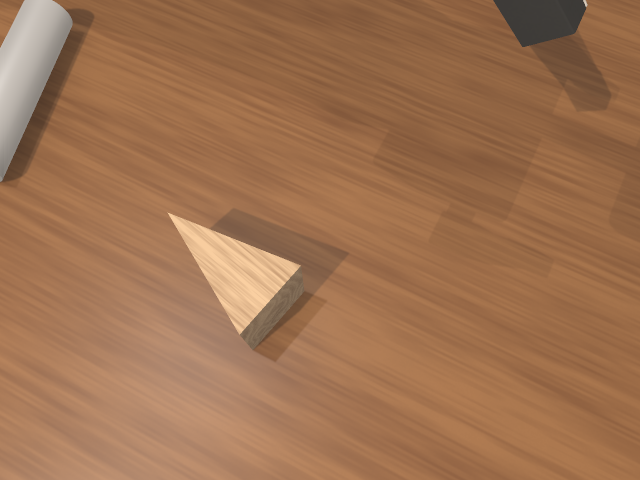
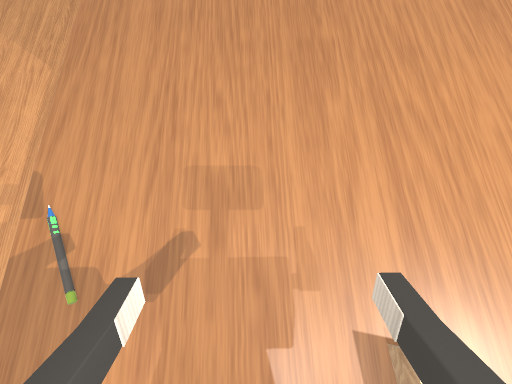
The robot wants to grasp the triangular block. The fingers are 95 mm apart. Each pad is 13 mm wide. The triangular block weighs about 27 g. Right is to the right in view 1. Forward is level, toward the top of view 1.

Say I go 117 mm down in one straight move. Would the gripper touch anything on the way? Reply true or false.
false
